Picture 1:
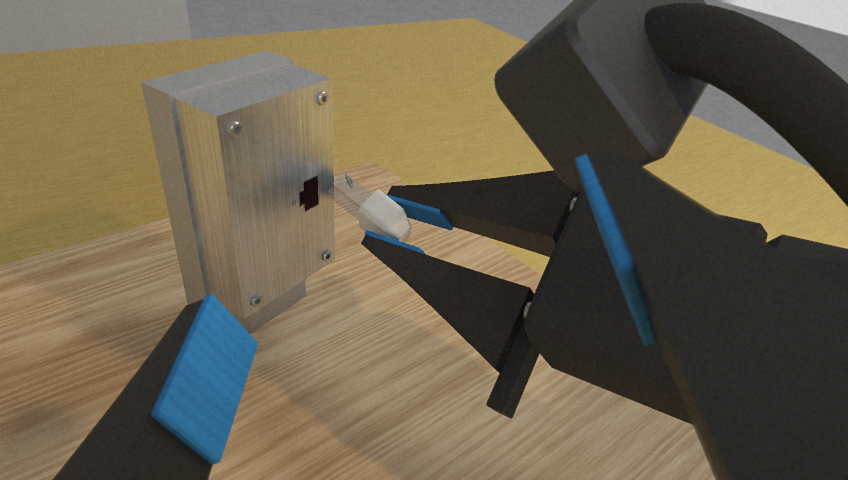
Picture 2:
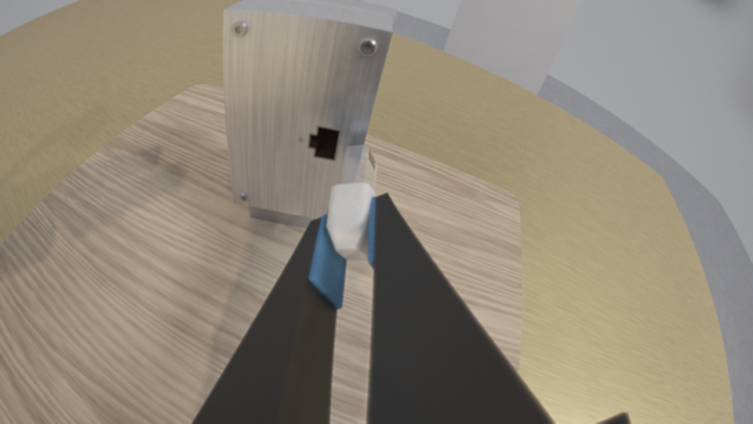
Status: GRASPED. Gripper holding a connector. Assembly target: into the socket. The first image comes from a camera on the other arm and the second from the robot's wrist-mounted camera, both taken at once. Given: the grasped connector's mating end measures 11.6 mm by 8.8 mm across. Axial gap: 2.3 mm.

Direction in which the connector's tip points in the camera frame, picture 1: [-0.76, -0.62, 0.19]
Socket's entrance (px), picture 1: (311, 193)
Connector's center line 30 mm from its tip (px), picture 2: (354, 245)
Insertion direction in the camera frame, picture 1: [-0.81, -0.38, 0.45]
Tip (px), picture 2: (362, 155)
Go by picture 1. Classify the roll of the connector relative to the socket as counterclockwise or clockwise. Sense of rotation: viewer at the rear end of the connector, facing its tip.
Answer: Counterclockwise
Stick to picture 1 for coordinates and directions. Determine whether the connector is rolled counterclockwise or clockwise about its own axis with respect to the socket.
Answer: Counterclockwise
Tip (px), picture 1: (338, 184)
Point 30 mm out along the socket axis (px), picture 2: (308, 210)
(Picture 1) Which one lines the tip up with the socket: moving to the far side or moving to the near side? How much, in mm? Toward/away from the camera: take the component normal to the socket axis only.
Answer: Near side, 9.6 mm
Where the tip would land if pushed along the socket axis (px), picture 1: (334, 181)
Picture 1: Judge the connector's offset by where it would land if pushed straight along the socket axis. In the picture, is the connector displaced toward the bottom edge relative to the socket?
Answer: No
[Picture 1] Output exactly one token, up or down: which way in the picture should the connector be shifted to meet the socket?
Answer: down
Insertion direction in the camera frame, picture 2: [0.04, -0.72, 0.70]
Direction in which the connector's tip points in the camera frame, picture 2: [0.06, -0.91, 0.41]
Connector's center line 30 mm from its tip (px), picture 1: (398, 232)
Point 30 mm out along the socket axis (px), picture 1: (374, 224)
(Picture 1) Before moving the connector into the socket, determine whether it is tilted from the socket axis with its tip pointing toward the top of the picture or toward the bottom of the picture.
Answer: Up
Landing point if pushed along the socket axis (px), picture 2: (363, 151)
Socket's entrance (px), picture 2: (326, 143)
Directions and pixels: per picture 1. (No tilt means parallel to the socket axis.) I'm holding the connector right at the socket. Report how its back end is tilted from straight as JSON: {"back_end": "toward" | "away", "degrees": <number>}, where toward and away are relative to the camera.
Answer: {"back_end": "away", "degrees": 15.2}
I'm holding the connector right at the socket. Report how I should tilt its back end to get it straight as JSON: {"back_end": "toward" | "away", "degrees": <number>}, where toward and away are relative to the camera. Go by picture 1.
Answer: {"back_end": "toward", "degrees": 15.2}
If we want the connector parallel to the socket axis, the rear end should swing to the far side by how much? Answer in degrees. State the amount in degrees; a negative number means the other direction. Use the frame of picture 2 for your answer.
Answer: -19.9
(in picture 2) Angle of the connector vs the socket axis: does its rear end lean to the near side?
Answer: No
